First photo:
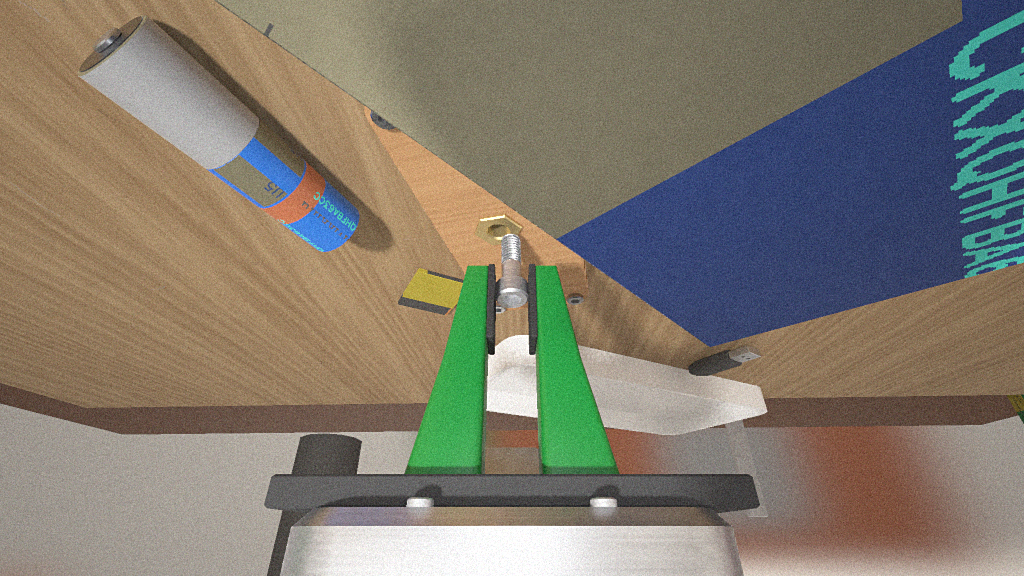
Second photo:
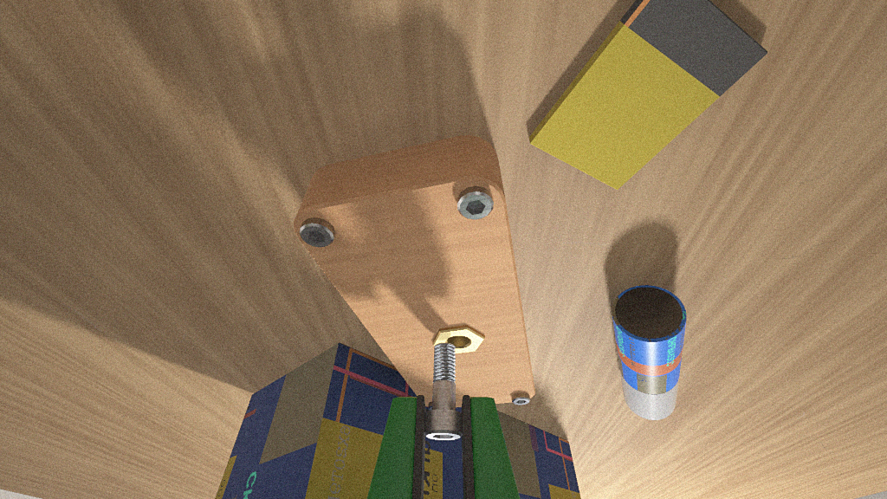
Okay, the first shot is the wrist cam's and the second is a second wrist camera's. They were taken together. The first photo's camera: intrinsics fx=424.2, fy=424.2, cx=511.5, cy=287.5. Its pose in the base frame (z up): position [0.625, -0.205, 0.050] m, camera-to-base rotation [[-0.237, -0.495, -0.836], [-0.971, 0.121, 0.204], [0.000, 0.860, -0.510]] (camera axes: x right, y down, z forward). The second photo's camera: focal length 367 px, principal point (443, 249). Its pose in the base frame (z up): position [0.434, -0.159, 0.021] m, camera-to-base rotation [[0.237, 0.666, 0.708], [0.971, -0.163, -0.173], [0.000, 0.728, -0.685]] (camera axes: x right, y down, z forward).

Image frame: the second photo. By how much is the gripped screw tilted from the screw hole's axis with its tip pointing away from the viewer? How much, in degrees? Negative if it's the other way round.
-5.6
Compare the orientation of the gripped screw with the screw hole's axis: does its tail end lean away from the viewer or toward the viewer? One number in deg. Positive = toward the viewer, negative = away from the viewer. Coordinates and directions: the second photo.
-5.6
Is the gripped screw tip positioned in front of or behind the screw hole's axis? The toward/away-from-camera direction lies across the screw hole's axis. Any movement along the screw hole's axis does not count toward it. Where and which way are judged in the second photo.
In front
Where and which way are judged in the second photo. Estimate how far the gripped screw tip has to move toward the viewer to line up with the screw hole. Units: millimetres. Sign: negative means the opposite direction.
-1.4
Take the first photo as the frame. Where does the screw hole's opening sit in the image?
(498, 232)
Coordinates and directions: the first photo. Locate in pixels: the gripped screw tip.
(510, 239)
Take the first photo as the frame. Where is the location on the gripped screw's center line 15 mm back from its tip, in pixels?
(511, 278)
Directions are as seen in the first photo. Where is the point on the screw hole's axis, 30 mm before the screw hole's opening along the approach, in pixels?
(496, 320)
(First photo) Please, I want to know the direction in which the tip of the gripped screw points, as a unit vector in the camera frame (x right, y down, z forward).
[-0.02, -0.81, 0.59]
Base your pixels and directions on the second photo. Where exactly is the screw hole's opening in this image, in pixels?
(458, 342)
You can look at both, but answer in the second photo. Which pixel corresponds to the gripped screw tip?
(444, 346)
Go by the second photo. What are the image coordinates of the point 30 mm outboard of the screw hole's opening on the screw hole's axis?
(462, 463)
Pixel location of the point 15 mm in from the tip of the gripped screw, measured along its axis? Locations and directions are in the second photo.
(443, 404)
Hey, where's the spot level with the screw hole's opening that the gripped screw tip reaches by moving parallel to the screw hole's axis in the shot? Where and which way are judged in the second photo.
(444, 339)
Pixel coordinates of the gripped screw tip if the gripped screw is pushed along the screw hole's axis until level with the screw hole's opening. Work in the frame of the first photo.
(510, 234)
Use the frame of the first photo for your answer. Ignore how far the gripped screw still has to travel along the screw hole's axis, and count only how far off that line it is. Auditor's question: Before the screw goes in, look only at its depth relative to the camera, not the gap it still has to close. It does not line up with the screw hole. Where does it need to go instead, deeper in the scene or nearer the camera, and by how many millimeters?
Nearer the camera, 1.2 mm
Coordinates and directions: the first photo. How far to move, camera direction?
1.2 mm toward the camera.
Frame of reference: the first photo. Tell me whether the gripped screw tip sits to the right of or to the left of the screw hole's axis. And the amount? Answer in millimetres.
Right, 3.9 mm
